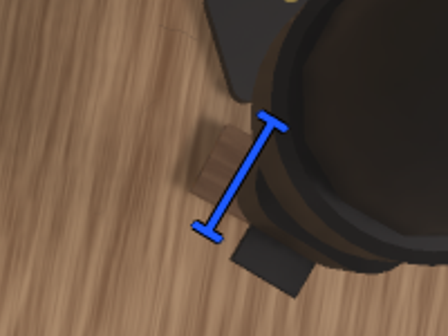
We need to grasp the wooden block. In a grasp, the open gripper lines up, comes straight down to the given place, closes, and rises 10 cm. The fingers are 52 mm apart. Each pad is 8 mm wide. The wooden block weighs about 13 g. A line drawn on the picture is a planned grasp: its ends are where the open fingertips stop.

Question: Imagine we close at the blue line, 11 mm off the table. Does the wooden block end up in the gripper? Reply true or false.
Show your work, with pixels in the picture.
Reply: Open fingertips: (207, 232) and (272, 121)
Way in: clear.
The fingers overlap it by 11 mm from their tips.
Width at the pads: 30 mm
Once gripped, the pads press on it head-on.
Weight: about 13 g
Center of mass: (242, 176), 1 mm horizontally from the middle of where it's gripped
The pads can hold that.
Answer: true
